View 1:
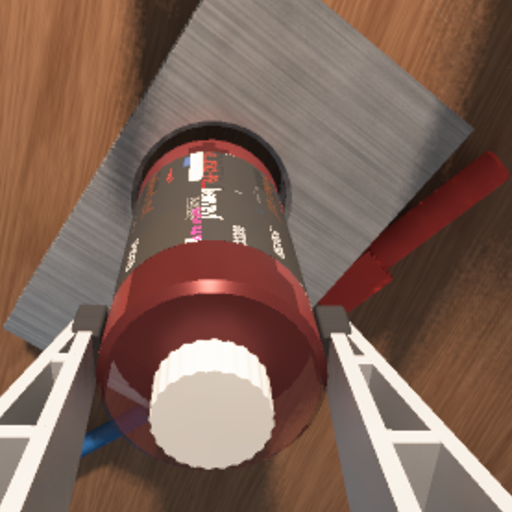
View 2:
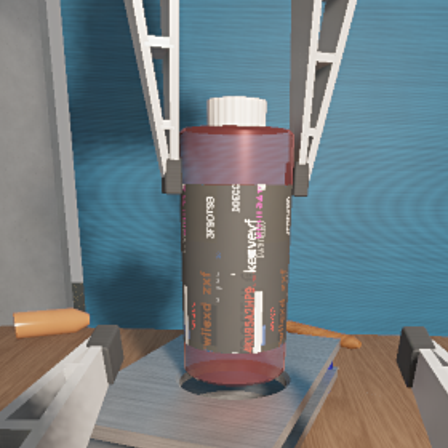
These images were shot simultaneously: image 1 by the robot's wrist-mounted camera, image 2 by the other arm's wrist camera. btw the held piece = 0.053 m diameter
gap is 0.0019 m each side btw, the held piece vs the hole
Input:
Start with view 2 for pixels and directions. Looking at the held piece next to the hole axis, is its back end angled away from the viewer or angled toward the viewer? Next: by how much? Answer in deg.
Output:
toward, 0.1°
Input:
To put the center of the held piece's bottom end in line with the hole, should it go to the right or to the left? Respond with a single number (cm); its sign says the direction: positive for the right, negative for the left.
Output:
-0.08
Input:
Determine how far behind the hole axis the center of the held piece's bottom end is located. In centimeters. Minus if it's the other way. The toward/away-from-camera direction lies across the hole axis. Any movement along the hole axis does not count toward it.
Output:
0.13
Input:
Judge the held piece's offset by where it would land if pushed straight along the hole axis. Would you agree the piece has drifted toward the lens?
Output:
No
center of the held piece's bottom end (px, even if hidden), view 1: (208, 210)
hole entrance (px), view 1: (211, 204)
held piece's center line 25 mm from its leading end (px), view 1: (208, 236)
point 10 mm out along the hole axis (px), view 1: (211, 213)
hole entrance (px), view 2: (233, 377)
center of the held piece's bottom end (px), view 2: (234, 369)
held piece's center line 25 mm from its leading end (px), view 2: (234, 323)
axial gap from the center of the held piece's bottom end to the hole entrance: 0.40 cm
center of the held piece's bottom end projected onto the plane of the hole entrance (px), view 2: (234, 376)
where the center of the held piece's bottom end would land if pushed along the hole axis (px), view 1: (208, 206)
